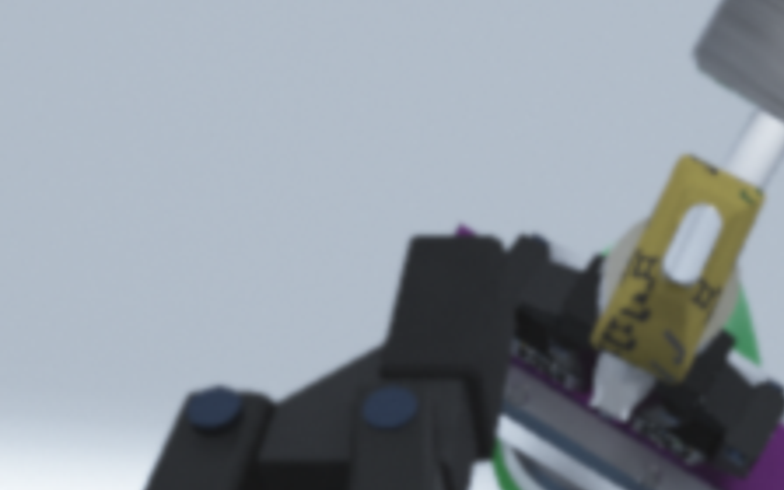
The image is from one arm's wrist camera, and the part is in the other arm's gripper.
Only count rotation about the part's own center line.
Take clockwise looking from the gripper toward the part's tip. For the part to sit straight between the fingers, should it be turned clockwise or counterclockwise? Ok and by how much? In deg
Counterclockwise, 7 degrees
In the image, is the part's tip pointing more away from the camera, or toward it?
Toward
